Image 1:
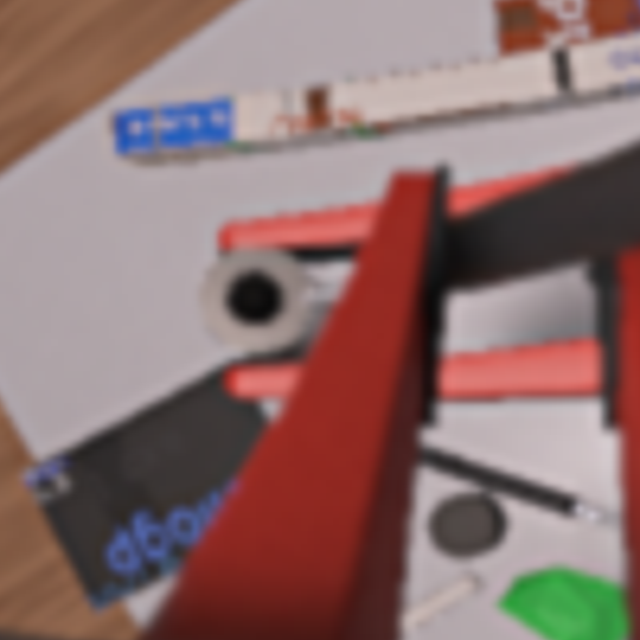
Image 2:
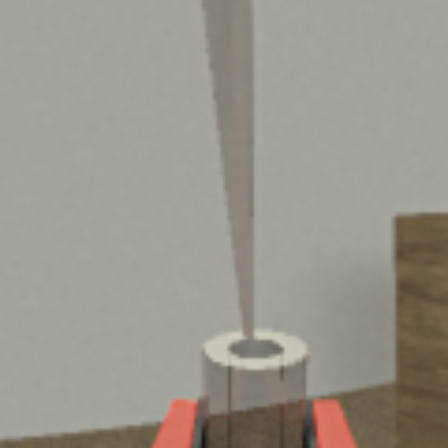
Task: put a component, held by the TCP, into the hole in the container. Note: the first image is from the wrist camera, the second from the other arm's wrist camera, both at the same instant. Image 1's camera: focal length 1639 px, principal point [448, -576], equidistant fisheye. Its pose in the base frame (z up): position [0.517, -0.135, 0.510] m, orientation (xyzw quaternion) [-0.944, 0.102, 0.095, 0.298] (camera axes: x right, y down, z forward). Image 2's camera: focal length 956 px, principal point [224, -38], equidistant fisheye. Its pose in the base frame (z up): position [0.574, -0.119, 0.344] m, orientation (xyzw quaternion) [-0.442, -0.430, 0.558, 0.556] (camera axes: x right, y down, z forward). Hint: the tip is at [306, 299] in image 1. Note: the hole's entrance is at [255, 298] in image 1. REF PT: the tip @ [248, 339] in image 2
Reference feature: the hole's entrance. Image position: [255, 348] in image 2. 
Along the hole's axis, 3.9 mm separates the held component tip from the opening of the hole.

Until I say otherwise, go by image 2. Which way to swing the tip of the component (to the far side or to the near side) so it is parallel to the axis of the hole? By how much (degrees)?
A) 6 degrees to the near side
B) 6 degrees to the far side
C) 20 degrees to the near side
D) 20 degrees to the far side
C

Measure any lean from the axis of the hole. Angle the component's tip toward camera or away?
toward

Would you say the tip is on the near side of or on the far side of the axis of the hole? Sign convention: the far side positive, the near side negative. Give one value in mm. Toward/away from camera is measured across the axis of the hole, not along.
-6.3

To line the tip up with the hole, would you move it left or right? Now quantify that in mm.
Right, 0.8 mm

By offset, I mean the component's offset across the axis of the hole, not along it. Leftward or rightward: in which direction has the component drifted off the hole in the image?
Leftward
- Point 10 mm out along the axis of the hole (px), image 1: [244, 289]
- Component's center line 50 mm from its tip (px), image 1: [450, 257]
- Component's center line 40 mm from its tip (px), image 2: [229, 36]
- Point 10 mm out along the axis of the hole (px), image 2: [255, 275]
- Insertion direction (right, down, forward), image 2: [0.00, 1.00, -0.01]
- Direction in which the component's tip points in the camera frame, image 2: [0.06, 0.94, 0.32]
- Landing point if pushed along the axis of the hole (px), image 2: [248, 367]
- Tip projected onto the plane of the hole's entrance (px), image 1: [309, 302]
